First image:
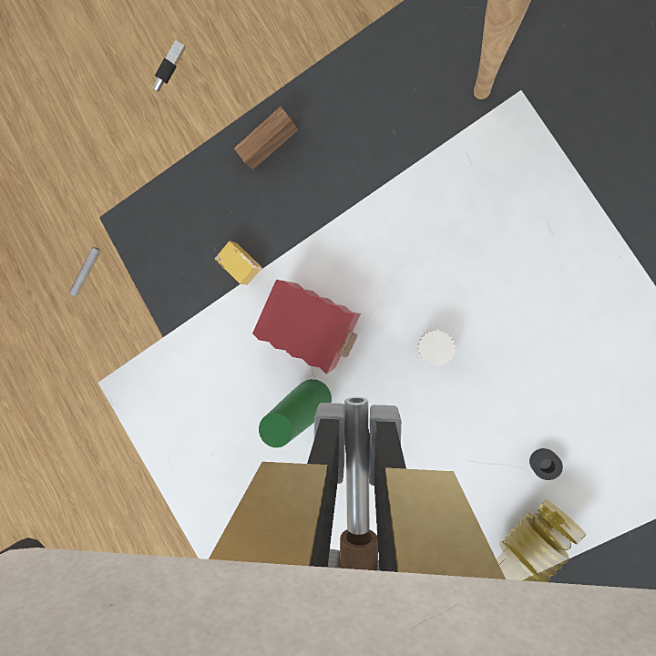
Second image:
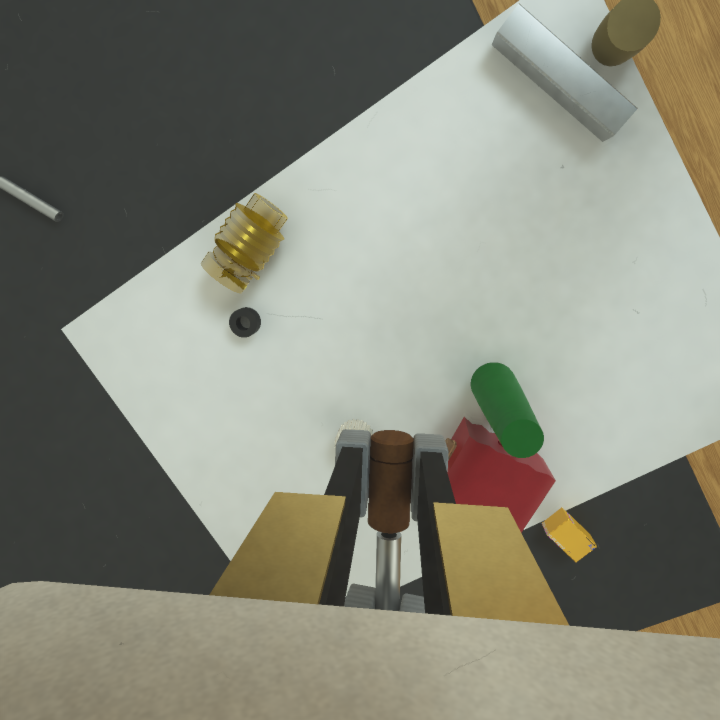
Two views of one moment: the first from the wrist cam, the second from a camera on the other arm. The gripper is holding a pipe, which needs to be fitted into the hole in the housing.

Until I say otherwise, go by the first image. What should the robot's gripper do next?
It's lined up and straight, so push it straight in.
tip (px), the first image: (358,527)
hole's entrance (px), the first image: (359,537)
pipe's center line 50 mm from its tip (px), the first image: (356,400)
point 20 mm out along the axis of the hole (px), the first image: (359,487)
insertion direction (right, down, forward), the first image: [0.00, 0.99, 0.13]
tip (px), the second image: (388,534)
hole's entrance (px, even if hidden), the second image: (388,523)
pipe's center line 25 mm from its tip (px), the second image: (387,601)
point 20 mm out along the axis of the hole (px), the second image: (386,576)
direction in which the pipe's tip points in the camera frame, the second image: [0.01, -0.99, -0.13]
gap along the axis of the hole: 4 mm
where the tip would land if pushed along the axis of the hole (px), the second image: (389,523)
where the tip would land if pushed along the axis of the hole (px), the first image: (358,537)
